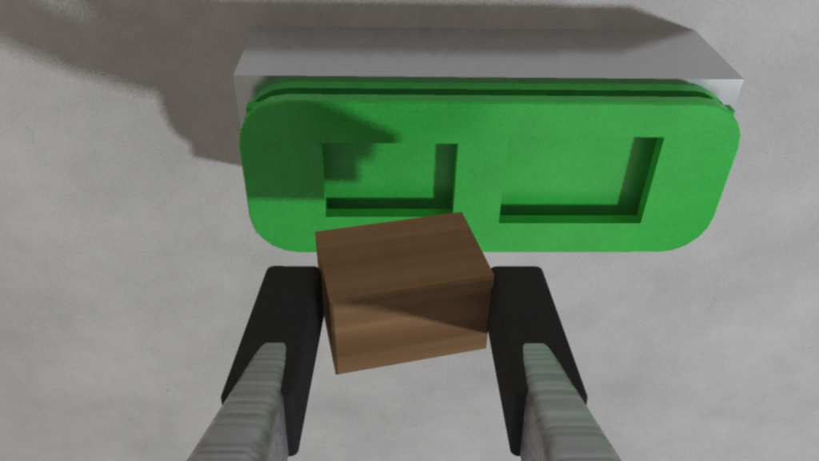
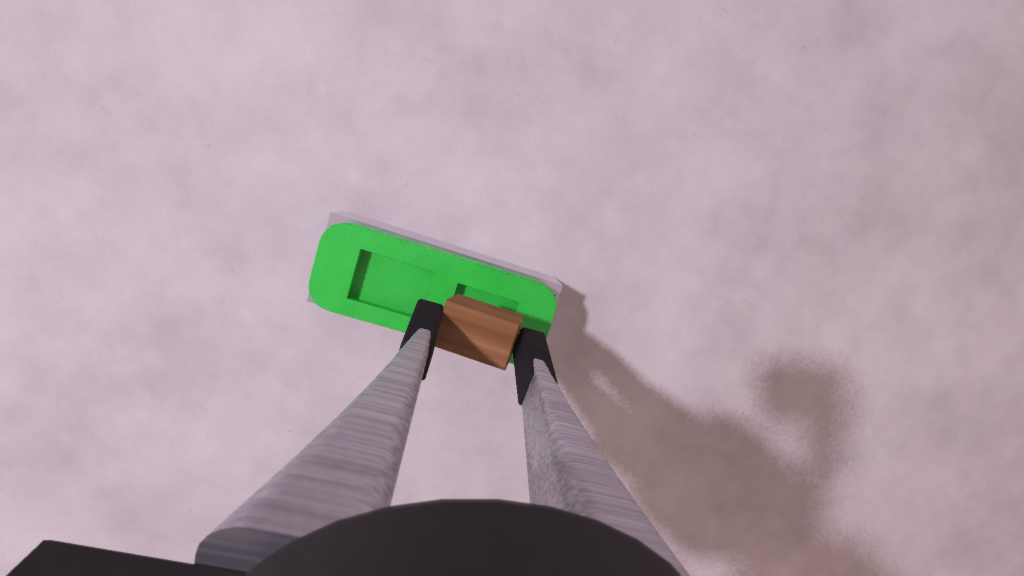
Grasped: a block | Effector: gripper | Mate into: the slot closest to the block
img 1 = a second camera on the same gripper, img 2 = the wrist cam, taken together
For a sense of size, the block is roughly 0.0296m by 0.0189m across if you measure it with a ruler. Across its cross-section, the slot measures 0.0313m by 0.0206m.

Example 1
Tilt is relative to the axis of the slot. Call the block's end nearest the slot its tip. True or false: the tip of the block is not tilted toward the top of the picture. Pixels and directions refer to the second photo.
True
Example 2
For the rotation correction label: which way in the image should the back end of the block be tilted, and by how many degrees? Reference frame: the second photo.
Right, 11°
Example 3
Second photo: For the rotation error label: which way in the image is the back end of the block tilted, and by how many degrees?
Left, 11°
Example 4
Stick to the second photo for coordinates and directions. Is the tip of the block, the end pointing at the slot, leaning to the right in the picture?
Yes
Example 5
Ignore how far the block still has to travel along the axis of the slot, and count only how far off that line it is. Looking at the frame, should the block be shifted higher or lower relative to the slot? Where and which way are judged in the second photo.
Lower
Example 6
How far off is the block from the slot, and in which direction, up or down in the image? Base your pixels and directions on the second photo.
0.8 mm up
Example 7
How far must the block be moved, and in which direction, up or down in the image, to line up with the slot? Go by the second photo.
0.8 mm down
